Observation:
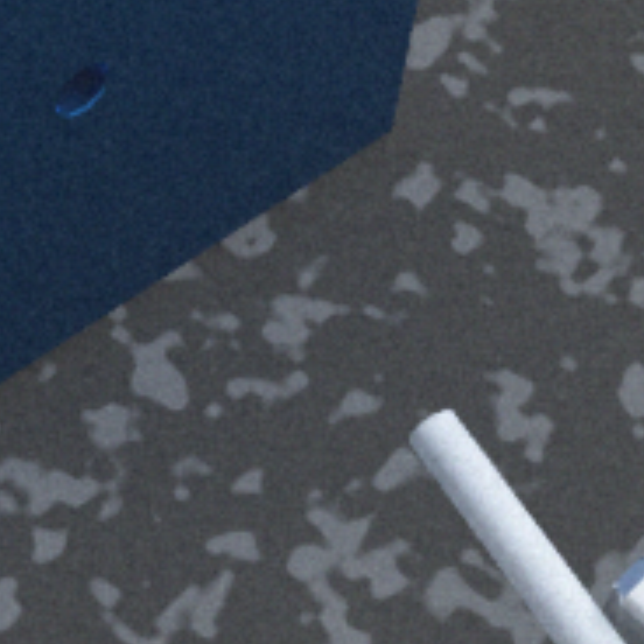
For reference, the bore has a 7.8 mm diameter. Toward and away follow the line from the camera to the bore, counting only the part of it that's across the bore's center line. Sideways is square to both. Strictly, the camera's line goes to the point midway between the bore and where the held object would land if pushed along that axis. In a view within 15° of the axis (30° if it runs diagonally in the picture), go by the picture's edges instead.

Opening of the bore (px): (83, 90)
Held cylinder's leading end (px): (430, 427)
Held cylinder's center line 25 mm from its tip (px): (565, 610)
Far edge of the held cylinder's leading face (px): (436, 433)
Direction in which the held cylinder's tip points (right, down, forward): [-0.49, -0.75, 0.44]
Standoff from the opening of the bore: 60 mm
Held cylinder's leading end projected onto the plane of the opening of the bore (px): (106, 82)
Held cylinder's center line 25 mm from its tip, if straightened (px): (588, 594)
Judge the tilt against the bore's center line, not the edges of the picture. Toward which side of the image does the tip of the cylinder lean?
Right
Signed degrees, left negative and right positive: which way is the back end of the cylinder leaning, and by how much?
-7°
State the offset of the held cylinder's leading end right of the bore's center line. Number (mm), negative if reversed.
+3
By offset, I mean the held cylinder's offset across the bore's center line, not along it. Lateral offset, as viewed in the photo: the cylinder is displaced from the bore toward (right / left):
Right
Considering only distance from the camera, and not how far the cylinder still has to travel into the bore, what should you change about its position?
Move it closer to the camera
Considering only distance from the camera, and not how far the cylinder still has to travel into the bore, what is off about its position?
It is too far from the camera
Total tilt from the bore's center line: 7°
